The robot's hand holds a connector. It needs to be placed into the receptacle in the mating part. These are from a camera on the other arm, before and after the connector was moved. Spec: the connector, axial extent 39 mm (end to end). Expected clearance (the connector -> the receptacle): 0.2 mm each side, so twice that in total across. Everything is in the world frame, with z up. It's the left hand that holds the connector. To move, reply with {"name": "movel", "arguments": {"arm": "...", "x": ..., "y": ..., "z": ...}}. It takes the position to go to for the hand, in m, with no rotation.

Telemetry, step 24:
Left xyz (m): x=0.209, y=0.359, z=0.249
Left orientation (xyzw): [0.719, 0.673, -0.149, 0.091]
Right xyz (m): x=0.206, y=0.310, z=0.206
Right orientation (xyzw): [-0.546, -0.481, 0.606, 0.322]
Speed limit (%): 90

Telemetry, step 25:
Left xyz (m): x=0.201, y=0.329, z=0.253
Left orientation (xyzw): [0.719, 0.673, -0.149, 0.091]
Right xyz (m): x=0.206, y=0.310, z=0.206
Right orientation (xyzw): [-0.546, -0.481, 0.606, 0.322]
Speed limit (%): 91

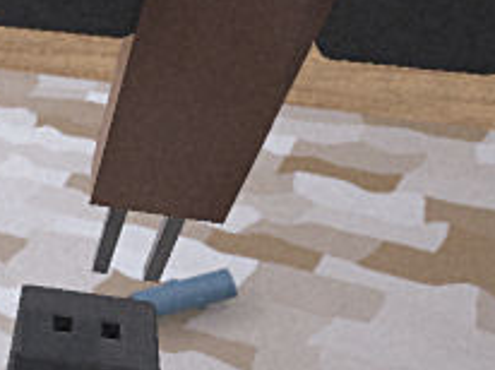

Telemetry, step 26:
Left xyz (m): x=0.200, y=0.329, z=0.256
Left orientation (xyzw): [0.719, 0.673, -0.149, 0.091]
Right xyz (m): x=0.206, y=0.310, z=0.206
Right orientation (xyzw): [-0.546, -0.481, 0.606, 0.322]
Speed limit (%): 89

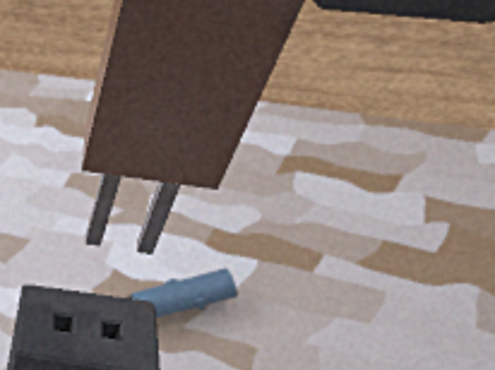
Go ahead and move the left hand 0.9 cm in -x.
{"name": "movel", "arguments": {"arm": "left", "x": 0.191, "y": 0.329, "z": 0.256}}

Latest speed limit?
89%
